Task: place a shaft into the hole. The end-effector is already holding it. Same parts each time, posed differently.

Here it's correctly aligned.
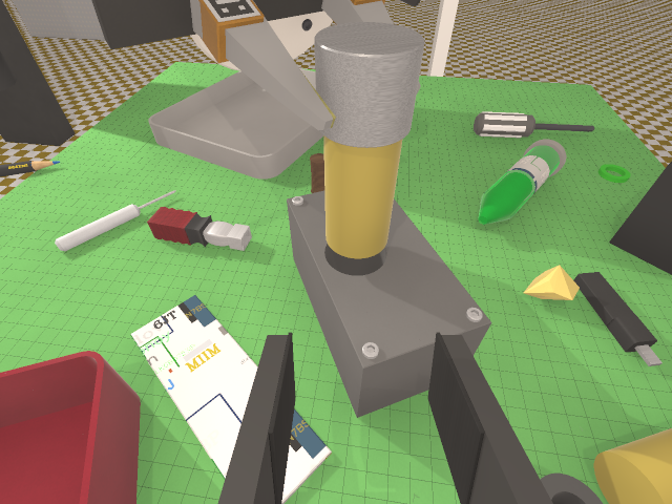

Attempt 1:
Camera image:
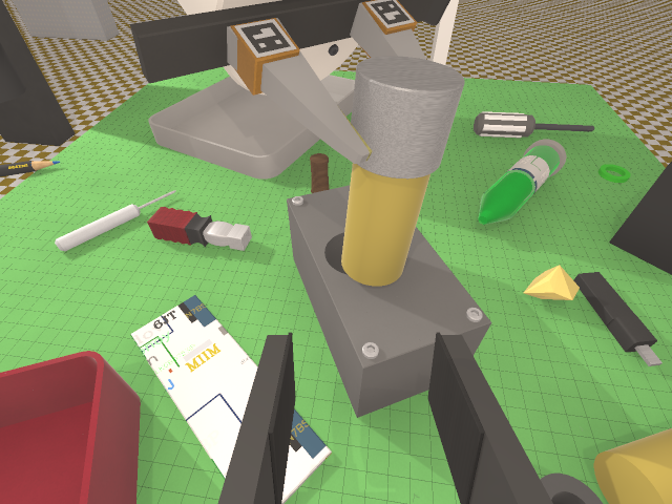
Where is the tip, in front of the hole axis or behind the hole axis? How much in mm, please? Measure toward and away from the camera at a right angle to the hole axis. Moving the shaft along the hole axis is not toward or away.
in front, 9.2 mm

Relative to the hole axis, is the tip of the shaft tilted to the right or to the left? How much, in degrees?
left, 3°
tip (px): (372, 262)
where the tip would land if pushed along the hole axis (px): (371, 267)
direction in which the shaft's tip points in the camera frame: [-0.07, 0.73, 0.68]

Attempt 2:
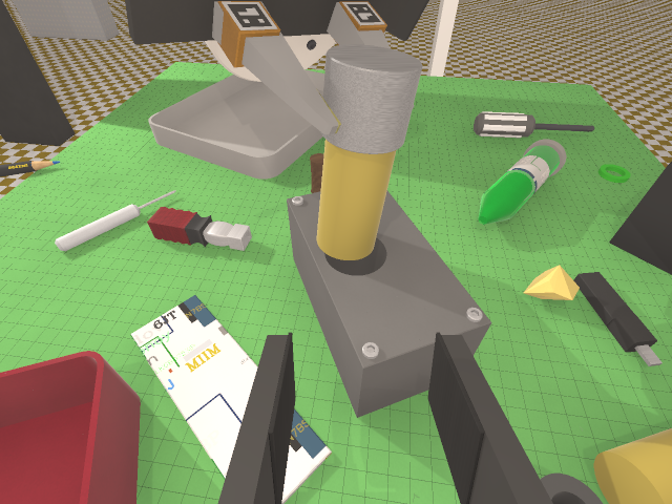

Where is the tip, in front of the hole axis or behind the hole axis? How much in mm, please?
behind, 6.1 mm

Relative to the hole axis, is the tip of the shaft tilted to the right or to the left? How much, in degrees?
left, 5°
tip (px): (345, 240)
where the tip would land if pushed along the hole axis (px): (345, 243)
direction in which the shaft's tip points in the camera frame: [-0.10, 0.74, 0.66]

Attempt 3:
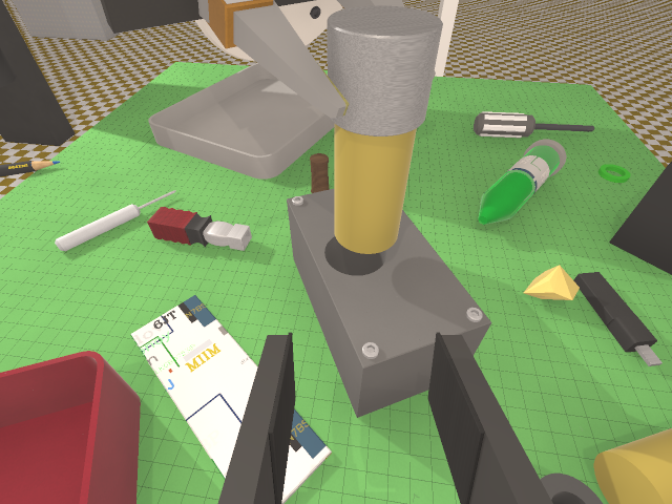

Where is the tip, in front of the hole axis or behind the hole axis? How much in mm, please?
in front, 1.6 mm

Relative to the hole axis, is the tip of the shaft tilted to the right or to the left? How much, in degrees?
0°
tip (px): (366, 231)
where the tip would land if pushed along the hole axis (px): (363, 254)
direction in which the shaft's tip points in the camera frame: [0.00, 0.70, 0.72]

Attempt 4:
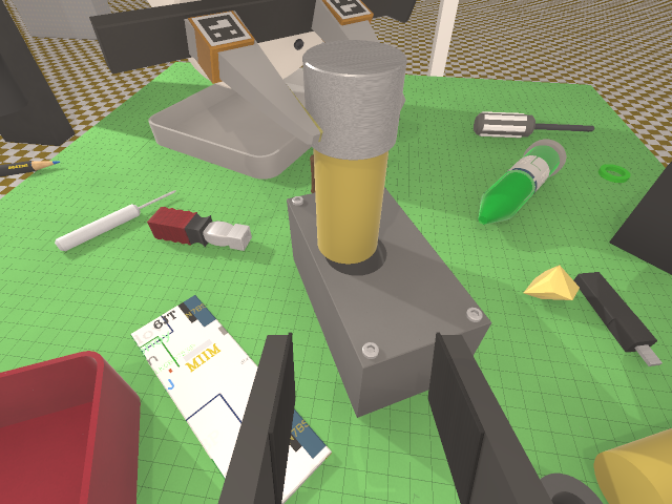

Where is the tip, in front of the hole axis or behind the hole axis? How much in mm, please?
behind, 2.2 mm

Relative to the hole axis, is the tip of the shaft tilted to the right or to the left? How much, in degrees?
0°
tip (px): (347, 241)
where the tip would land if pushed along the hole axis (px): (347, 248)
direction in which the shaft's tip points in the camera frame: [0.00, 0.70, 0.72]

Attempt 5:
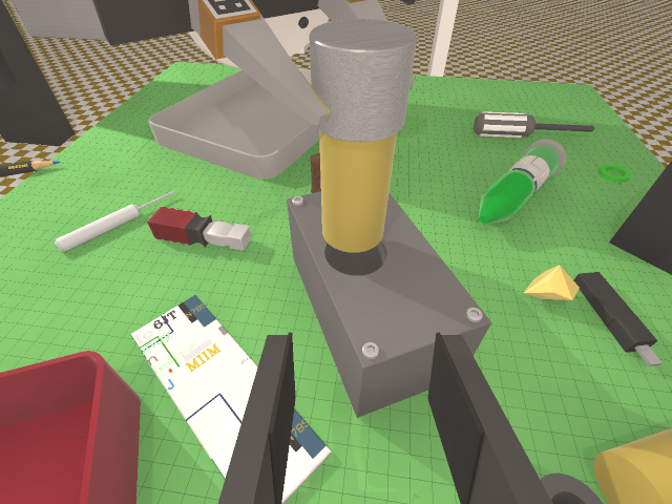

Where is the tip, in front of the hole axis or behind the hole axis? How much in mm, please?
behind, 3.8 mm

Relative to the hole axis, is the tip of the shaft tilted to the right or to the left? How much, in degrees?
0°
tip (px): (352, 230)
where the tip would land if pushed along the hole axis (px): (351, 246)
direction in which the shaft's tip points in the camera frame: [0.00, 0.70, 0.72]
